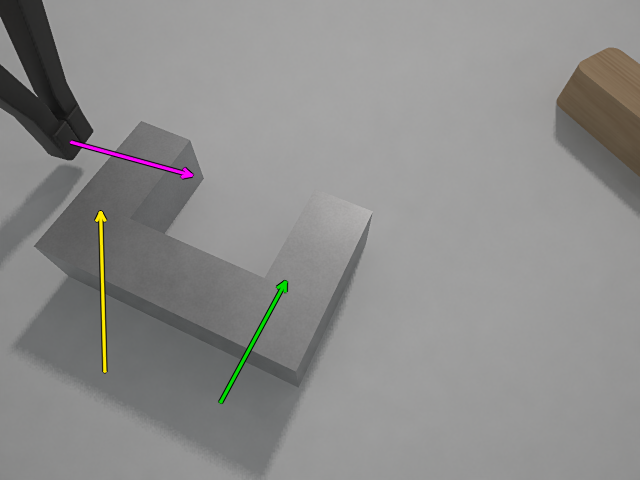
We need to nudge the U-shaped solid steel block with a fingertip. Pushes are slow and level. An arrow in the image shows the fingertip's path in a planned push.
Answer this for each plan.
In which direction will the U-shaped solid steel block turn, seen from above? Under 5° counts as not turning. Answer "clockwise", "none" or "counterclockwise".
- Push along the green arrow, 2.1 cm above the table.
counterclockwise
